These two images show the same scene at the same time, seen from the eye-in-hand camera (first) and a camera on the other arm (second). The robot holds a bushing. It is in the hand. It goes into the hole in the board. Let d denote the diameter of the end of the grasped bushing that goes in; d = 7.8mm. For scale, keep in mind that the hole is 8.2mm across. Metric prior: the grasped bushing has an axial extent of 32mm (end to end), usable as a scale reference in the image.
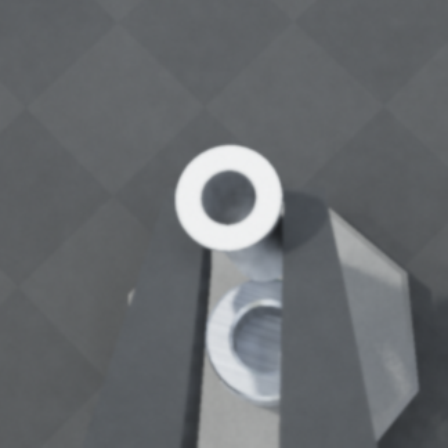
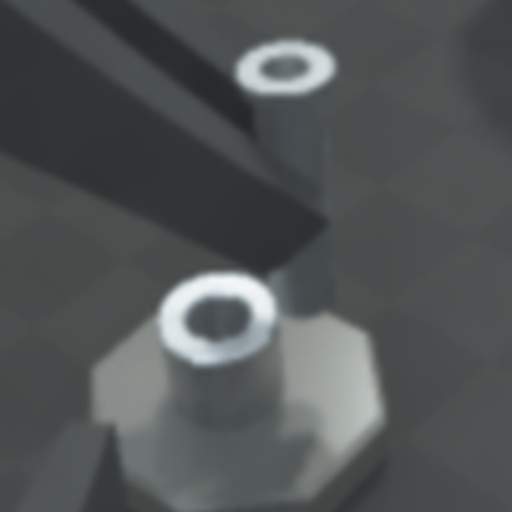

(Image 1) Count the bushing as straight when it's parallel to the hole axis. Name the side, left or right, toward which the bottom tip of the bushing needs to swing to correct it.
left
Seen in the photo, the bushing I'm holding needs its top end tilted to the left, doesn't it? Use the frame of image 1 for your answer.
No
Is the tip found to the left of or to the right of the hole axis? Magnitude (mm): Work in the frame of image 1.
left, 0.3 mm
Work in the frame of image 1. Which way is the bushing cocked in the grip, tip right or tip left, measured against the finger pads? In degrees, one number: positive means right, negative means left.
5
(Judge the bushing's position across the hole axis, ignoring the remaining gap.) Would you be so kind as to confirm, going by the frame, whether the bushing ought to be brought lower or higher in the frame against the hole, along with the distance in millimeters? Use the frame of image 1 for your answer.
Lower, 10.5 mm
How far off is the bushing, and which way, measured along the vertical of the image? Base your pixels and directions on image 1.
10.5 mm toward the top
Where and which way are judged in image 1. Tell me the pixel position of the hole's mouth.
(265,337)
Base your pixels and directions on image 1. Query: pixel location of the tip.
(263,249)
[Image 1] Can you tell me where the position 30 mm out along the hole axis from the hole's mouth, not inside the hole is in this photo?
(259,307)
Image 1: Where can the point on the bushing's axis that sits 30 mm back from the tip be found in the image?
(230,201)
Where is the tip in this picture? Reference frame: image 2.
(303,299)
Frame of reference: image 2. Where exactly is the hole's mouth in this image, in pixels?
(217,315)
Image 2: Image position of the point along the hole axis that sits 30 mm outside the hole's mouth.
(190,115)
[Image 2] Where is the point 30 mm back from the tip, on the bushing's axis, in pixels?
(286,82)
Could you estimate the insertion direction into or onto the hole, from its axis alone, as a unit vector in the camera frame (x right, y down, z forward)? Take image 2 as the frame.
[-0.01, 0.73, 0.69]
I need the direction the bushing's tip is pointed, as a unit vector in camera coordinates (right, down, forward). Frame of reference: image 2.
[0.00, 0.79, 0.62]
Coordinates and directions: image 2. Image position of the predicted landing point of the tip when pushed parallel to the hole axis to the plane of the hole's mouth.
(304,308)
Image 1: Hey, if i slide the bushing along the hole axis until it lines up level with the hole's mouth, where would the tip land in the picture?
(263,251)
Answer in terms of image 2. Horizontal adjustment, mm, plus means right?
-10.5 mm
